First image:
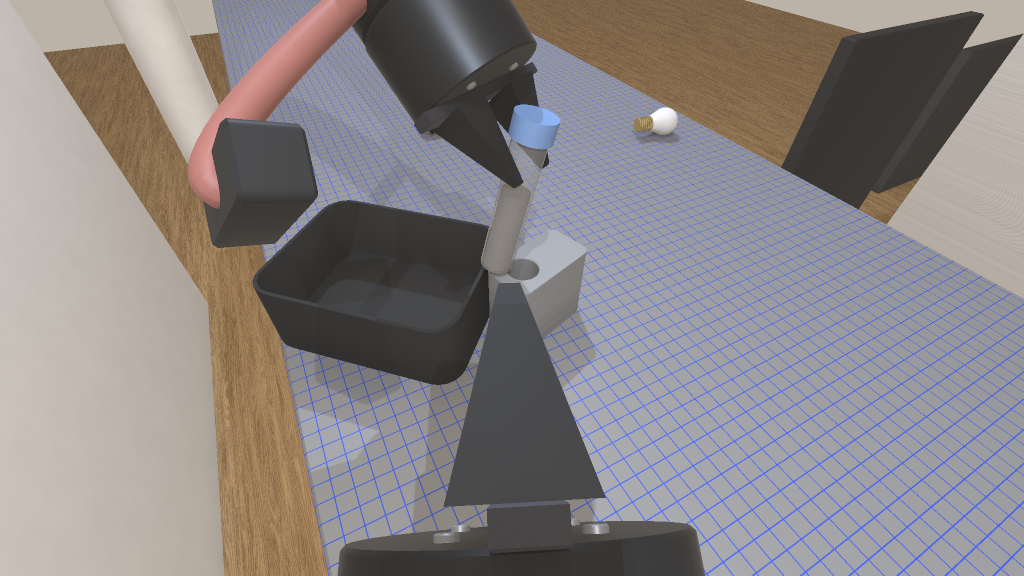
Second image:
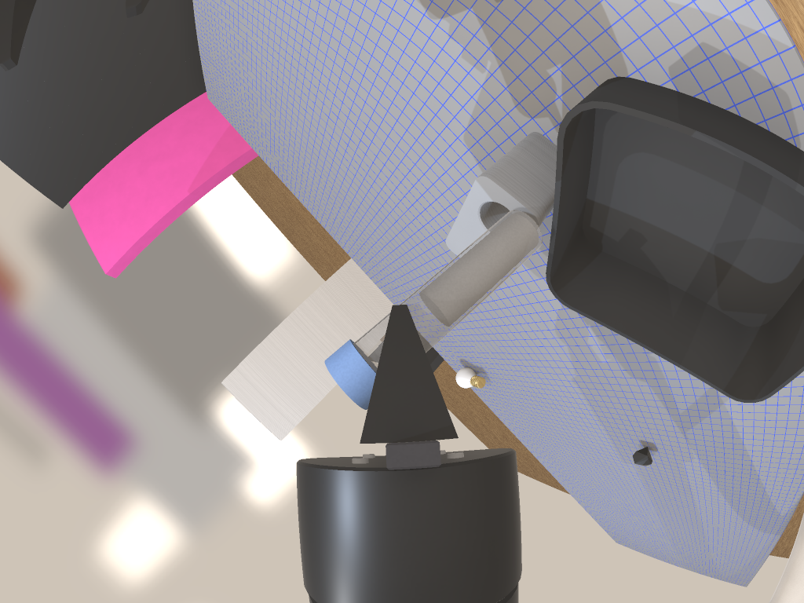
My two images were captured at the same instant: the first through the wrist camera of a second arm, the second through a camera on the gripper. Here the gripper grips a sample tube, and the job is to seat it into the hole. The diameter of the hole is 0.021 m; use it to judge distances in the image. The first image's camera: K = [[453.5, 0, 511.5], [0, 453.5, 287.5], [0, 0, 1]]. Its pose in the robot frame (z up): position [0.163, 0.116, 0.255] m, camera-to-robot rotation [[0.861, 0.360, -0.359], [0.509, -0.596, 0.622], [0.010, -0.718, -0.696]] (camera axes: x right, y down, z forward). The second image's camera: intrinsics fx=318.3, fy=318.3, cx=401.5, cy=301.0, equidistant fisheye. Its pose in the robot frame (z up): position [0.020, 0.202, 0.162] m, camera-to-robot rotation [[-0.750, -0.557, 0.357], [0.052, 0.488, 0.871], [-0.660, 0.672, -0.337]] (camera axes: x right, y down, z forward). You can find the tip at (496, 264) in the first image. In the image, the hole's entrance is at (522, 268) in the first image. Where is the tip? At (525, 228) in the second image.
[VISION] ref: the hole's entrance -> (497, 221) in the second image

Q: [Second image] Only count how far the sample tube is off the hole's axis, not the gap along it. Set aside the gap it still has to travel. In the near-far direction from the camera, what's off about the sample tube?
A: It's too near the camera.
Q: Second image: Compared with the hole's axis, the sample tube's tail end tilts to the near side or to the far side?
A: far side
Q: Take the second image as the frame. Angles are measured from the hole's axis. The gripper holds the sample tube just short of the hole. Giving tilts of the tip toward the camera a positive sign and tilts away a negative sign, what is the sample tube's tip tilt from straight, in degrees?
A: +11.8°
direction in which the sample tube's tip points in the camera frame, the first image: [-0.23, 0.74, 0.64]
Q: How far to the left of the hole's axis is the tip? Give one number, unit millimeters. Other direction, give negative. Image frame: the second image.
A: -11.7
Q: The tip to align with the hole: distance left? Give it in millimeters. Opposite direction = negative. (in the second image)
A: 11.7
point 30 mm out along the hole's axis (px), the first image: (524, 231)
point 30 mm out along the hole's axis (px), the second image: (461, 259)
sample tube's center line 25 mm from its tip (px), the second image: (487, 262)
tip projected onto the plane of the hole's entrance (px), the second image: (529, 224)
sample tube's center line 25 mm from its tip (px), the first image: (504, 233)
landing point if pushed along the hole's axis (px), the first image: (496, 268)
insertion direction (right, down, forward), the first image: [-0.01, 0.72, 0.70]
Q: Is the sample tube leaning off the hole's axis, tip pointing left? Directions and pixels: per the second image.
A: no
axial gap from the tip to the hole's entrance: 3.4 mm
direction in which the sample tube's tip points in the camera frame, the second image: [0.76, -0.64, 0.13]
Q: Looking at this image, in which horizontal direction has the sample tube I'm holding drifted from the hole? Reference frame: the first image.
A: To the left.
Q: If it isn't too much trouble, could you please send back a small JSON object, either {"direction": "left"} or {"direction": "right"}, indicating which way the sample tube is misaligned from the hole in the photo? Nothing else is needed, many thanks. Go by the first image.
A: {"direction": "left"}
